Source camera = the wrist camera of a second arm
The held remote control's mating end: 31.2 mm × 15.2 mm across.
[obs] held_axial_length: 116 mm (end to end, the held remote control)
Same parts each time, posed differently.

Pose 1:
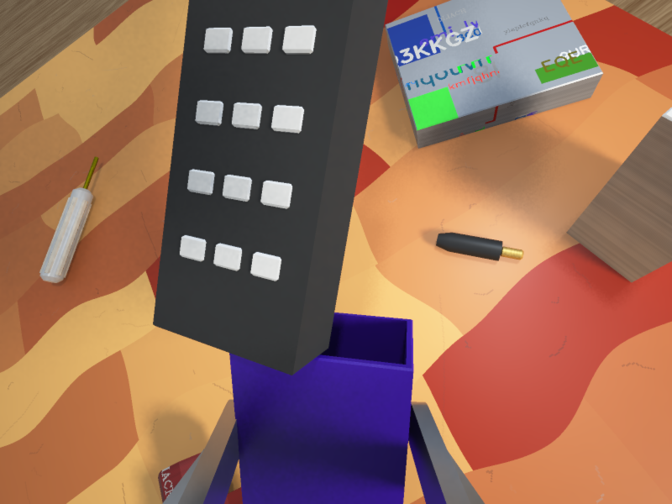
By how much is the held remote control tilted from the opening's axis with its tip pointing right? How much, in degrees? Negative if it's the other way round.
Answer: -10.5
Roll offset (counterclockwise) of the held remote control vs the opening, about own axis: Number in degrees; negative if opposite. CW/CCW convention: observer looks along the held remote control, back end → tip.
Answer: -11.8
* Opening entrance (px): [328, 332]
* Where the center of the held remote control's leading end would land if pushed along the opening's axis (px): [243, 351]

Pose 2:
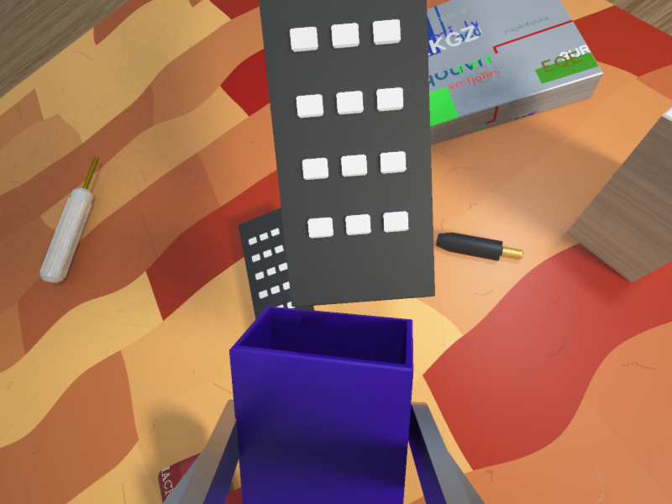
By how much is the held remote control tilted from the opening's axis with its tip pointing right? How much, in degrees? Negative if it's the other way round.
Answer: +5.1
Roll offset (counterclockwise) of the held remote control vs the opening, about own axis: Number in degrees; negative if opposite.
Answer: +11.3
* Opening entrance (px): [328, 332]
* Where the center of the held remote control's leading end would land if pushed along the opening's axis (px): [360, 316]

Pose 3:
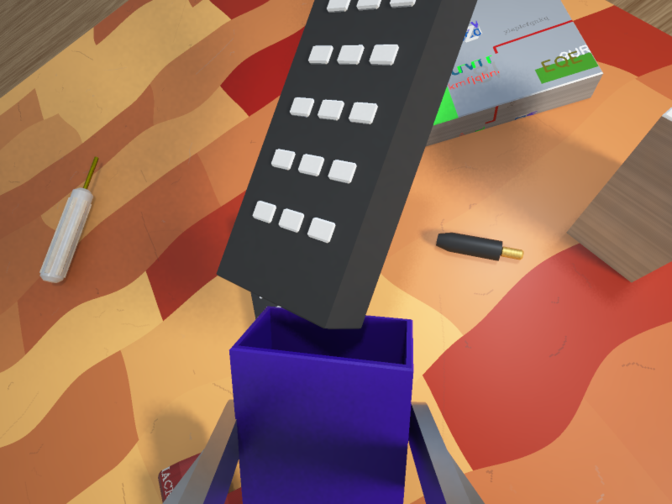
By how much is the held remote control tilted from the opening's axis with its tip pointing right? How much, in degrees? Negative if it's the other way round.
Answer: -20.6
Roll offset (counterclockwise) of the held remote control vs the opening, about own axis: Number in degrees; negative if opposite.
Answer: -23.5
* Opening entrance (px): [328, 332]
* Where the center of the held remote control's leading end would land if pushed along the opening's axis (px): [287, 328]

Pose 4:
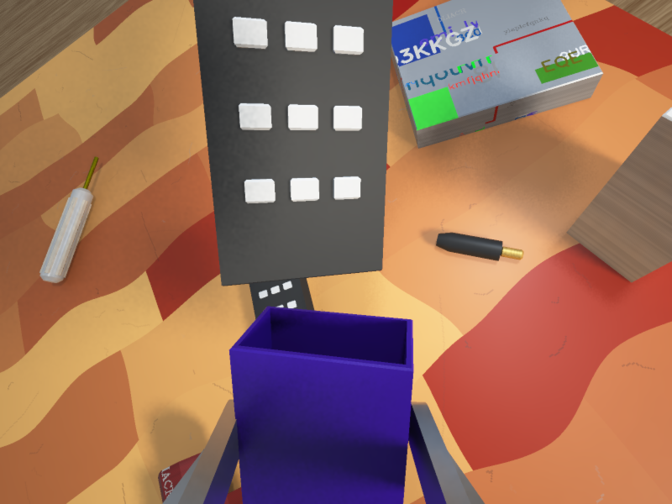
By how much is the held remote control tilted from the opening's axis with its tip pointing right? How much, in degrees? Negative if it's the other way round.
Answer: +0.4
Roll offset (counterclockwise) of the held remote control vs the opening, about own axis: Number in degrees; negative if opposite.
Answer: +26.6
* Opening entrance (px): [328, 332]
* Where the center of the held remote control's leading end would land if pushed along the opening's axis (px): [301, 331]

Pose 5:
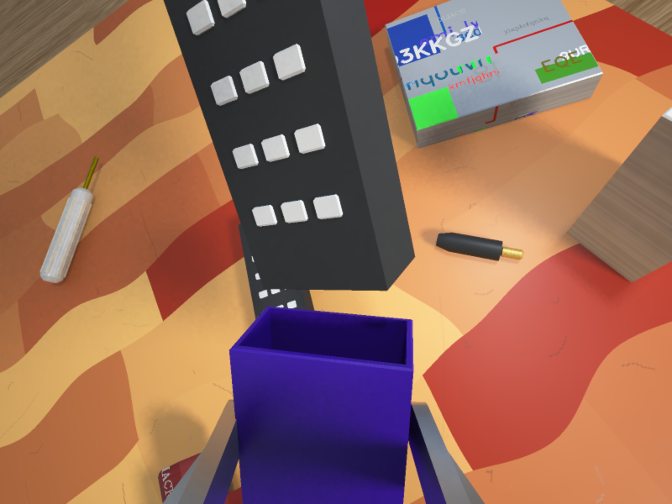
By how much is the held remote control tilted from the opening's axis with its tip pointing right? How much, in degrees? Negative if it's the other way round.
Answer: +14.8
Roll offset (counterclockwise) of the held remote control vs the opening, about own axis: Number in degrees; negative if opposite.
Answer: -20.0
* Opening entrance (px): [328, 332]
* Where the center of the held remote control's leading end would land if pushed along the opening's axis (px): [336, 325]

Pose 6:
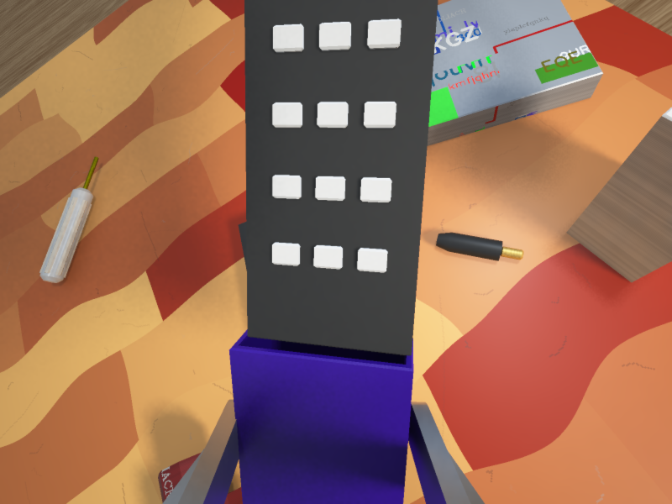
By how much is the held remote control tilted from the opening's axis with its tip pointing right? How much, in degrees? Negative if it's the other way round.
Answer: -1.7
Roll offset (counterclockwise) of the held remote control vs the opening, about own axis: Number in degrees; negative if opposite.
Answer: -0.4
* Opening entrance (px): [328, 332]
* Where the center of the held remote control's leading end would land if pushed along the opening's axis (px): [334, 344]

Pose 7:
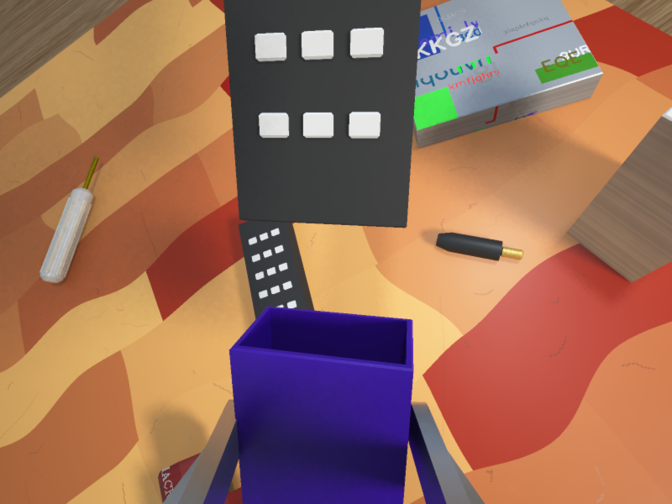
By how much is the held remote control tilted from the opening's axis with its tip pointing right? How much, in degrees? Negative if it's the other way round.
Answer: 0.0
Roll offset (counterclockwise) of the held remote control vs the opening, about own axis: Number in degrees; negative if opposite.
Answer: 0.0
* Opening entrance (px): [328, 332]
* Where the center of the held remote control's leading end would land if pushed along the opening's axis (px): [328, 332]

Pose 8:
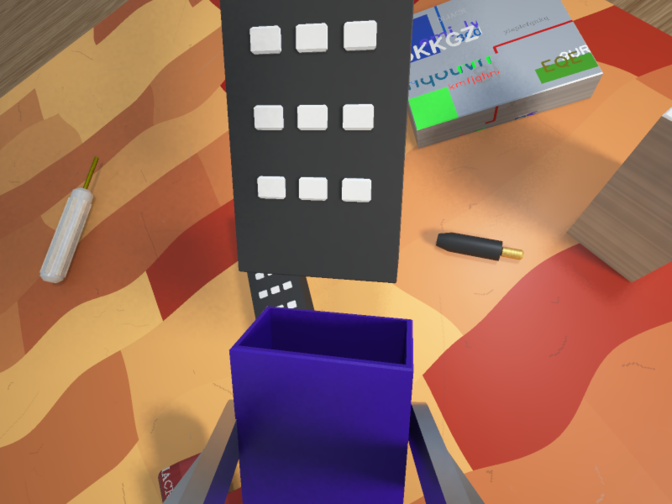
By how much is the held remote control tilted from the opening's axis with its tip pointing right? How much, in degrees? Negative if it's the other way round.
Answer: -0.2
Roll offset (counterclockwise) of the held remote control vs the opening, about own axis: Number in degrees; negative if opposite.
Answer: 0.0
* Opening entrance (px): [328, 332]
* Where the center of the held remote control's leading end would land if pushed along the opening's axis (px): [323, 330]
